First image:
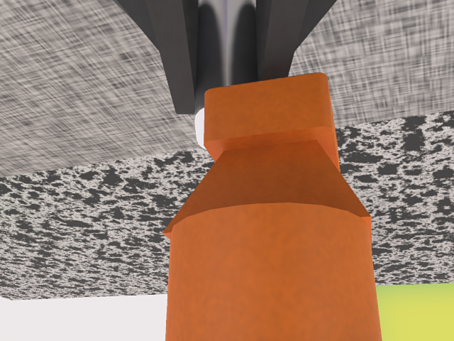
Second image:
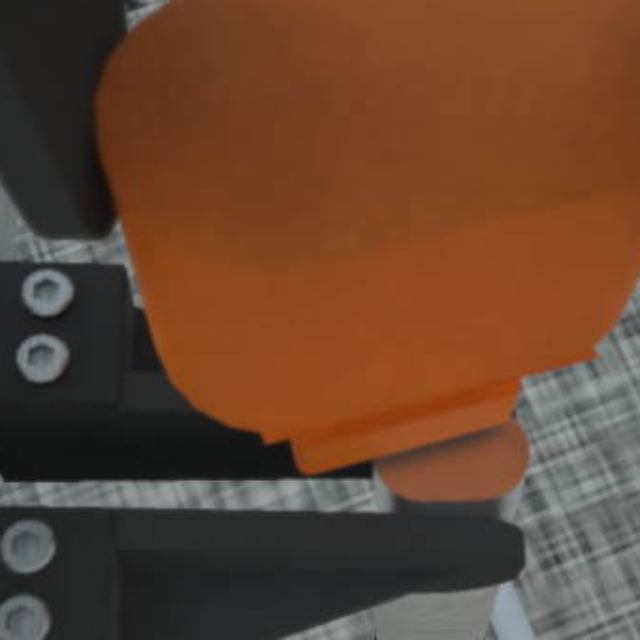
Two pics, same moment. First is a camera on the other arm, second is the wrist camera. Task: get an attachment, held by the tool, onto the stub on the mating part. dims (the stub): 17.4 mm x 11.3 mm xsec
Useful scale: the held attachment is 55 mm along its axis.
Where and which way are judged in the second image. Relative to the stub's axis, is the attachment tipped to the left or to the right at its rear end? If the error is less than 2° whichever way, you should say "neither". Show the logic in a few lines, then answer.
Leading end at (384, 375)
50 mm back along its center line: (415, 122)
If it were straight, that would be at (380, 121)
The difference has a component of 35.0 px to the right
At about 13.25 px/mm, that's 35.0 / 13.25 = 2.6 mm
Its rear end leans asin(2.6 / 50) = 3° that way, so its leading end points to the left
Answer: right

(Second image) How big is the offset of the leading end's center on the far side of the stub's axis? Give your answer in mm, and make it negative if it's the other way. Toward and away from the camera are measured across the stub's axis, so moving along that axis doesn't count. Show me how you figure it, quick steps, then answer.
The second image: leading end at (384, 375), stub at (451, 452)
The first image: leading end at (277, 120), stub at (227, 130)
Let g be the gap along the axis, d the offset away from the second image's camera, and s the offset to the right in the second image
s ≈ -7.7 mm
In the second image it looks 7.5 mm out along the axis: 0.33 g + 0.94 d + 0.08 s = 7.5
In the first image it looks -1.6 mm out along the axis: 0.85 g + 0.04 d + 0.53 s = -1.6
Solving: g = 2.6 mm, d = 7.7 mm
Answer: 7.7

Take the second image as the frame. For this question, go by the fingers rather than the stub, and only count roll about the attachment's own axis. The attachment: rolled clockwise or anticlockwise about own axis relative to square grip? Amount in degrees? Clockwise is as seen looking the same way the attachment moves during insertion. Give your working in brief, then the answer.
Across its leading end, its midline runs from (278, 402) to (488, 349)
Square in the fingers, that would run from (275, 370) to (493, 380)
So it's rolled about 18° anticlockwise
Answer: 18° anticlockwise

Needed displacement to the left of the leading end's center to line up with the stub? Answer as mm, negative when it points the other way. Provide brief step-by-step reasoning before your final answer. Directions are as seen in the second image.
Leading end at (384, 375), stub at (451, 452)
Gap along the axis ≈ 2.5 mm
Pushed straight on, it lands at (385, 384)
Its miss has a component of 69.5 px to the left
Scale that way ≈ 8.97 px/mm
Offset = 69.5 / 8.97 = 7.7 mm
Answer: -7.7

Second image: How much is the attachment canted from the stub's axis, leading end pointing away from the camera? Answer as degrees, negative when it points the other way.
0

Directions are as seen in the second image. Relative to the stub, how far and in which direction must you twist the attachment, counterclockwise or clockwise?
Twist it 15° clockwise.

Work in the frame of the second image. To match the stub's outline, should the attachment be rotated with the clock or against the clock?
with
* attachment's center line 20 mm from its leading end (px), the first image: (282, 238)
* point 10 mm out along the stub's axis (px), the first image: (227, 180)
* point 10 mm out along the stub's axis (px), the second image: (455, 420)
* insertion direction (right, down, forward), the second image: [-0.01, 0.37, 0.93]
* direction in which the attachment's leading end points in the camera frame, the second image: [-0.06, 0.37, 0.93]
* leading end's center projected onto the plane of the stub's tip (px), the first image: (276, 107)
